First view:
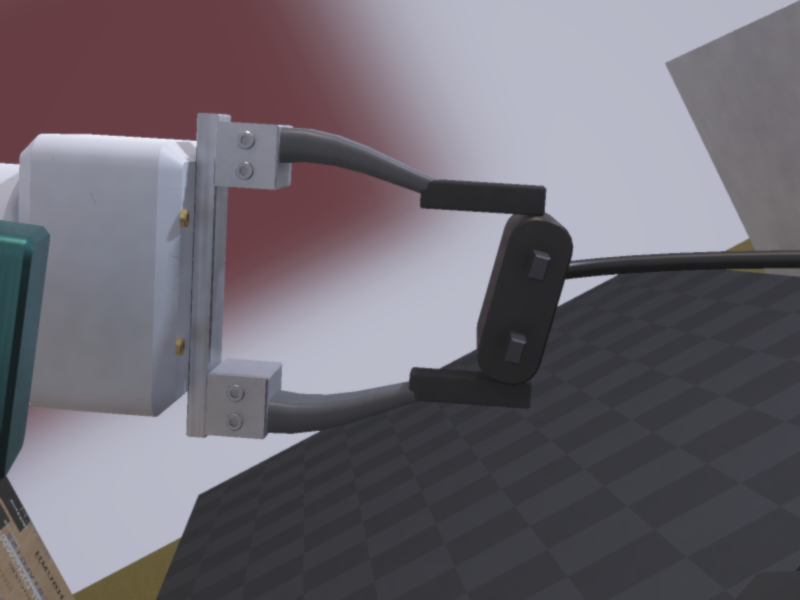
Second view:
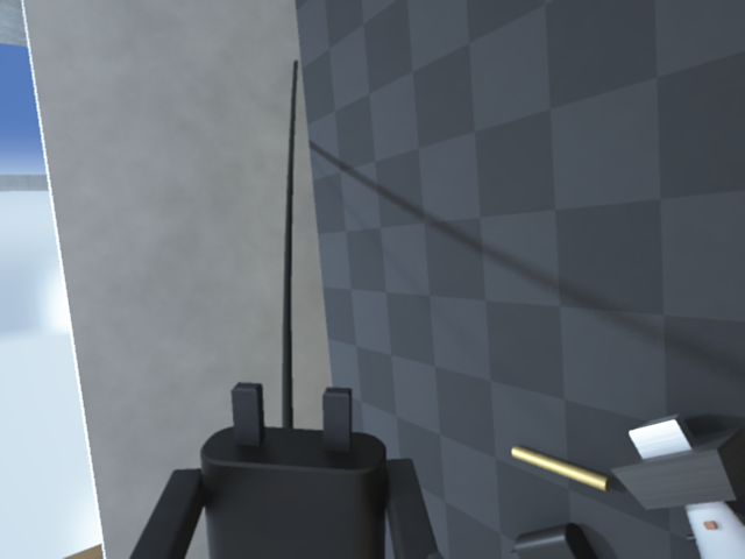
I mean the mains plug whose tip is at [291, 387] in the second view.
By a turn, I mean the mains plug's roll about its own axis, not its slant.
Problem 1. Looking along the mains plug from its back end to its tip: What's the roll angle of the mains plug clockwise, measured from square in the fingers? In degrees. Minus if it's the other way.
-11.8
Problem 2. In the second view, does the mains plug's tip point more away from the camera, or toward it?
Toward
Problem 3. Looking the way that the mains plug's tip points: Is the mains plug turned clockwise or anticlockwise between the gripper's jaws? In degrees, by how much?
11.8 deg anticlockwise
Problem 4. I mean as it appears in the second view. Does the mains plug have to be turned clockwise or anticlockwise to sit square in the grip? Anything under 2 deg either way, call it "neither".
Anticlockwise
